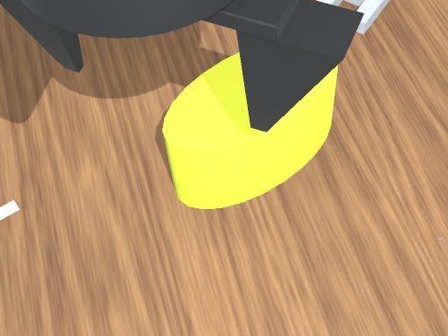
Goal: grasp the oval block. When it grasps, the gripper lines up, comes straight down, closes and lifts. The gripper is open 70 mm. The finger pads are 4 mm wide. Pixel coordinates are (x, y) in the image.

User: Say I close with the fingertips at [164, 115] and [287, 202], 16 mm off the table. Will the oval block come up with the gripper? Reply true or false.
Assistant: true
